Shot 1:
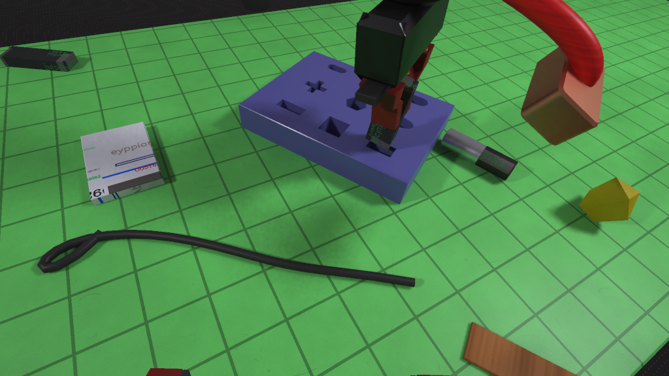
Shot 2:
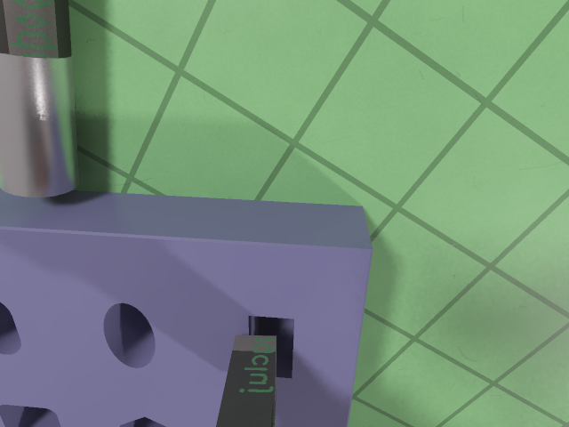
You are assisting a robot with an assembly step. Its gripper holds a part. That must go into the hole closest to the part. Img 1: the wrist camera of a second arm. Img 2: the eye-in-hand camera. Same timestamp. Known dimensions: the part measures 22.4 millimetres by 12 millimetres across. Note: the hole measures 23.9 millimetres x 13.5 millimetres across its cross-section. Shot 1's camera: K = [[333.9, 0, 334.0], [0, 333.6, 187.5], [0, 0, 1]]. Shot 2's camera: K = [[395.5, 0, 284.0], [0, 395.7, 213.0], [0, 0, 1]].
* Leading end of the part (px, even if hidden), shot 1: [378, 140]
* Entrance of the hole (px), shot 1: [381, 147]
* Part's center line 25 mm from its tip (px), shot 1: [386, 120]
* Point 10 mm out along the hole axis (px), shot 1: [383, 138]
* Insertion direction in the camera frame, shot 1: [-0.09, 0.64, 0.76]
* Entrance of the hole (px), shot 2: [271, 348]
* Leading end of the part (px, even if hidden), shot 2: [256, 364]
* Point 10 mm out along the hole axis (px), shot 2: [267, 374]
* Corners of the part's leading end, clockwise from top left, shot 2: [238, 335], [273, 336], [273, 392], [240, 391]
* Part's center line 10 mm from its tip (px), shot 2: [253, 389]
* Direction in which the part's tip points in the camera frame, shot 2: [0.02, -0.34, 0.94]
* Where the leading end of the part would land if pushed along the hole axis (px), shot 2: [257, 358]
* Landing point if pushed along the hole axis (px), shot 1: [378, 142]

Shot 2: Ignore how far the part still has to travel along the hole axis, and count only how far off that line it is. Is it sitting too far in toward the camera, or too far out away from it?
Too far out away from it

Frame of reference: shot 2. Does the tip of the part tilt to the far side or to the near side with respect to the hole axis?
Far side

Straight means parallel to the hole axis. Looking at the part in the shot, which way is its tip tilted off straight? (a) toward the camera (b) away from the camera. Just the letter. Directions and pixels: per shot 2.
b

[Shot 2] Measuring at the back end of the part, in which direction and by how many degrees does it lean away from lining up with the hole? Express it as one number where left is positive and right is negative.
-3°

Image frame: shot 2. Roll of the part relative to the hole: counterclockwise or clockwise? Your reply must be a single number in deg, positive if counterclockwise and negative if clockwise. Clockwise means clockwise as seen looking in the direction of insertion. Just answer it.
+1

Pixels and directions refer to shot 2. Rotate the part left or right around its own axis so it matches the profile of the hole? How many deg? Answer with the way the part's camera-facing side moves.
1° right
